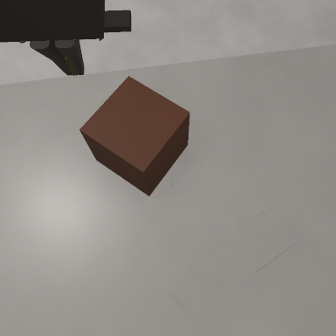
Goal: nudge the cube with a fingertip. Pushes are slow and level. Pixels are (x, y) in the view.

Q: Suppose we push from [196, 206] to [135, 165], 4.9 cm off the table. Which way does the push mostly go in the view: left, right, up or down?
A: left

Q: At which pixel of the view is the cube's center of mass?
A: [139, 138]

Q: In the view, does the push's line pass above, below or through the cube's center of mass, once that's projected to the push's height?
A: Below it

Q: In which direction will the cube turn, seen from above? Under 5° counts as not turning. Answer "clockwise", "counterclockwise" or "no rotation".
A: clockwise
